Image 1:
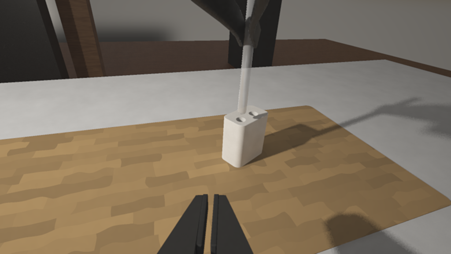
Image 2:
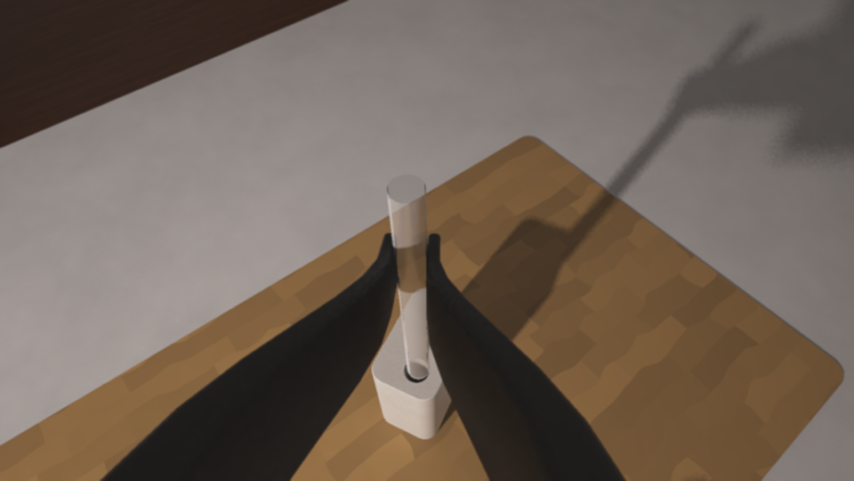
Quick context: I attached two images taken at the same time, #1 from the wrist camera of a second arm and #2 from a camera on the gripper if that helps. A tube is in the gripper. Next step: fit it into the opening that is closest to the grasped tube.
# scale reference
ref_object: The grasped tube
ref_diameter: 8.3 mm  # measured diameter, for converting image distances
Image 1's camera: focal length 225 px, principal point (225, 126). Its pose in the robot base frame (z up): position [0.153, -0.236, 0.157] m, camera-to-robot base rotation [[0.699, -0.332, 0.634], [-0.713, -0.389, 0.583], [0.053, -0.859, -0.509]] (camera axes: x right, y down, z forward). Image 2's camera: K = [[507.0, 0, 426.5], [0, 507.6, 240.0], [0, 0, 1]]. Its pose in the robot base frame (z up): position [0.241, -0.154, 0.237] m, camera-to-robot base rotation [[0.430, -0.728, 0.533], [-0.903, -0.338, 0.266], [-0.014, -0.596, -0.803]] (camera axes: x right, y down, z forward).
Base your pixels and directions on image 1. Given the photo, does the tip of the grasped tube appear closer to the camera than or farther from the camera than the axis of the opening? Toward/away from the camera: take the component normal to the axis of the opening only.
Closer
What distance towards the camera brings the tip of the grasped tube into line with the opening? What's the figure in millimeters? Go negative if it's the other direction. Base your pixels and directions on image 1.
-3.9
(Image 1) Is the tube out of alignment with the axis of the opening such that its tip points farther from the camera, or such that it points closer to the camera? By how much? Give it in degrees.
0°
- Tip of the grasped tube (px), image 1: (241, 113)
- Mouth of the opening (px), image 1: (240, 119)
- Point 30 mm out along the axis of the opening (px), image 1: (243, 90)
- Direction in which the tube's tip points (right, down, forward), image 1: [-0.05, 0.86, 0.51]
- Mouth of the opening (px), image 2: (416, 370)
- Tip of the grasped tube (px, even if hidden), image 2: (418, 371)
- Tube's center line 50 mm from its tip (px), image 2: (414, 303)
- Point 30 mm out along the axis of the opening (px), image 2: (414, 335)
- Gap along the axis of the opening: 8.3 mm
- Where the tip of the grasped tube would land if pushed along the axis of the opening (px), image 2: (419, 379)
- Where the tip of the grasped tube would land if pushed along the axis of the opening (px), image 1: (240, 121)
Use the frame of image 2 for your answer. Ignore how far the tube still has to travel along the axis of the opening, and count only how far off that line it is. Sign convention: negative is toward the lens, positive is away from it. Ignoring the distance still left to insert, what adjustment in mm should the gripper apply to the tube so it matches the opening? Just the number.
3.8
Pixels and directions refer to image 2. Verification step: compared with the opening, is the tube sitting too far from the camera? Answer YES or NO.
NO
